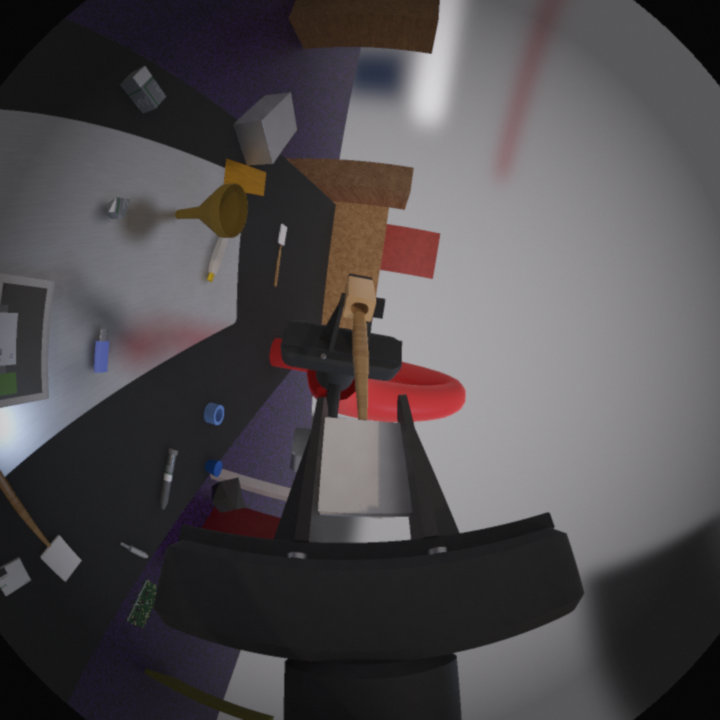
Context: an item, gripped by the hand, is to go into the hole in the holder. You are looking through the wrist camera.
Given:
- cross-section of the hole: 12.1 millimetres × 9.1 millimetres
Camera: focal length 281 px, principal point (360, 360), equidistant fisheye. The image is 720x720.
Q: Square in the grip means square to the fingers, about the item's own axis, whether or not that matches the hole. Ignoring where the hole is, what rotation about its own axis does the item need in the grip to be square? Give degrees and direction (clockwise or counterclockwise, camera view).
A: 10° counterclockwise

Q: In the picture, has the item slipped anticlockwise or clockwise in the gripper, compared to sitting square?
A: clockwise

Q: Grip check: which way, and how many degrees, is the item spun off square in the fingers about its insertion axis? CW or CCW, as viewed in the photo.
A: CW 10°

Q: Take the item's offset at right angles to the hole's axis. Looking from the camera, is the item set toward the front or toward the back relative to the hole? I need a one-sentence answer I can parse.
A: It is set toward the back.

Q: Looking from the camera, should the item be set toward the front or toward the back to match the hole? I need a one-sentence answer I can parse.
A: It should be set toward the front.

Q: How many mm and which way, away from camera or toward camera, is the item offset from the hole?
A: 2.1 mm away from the camera.
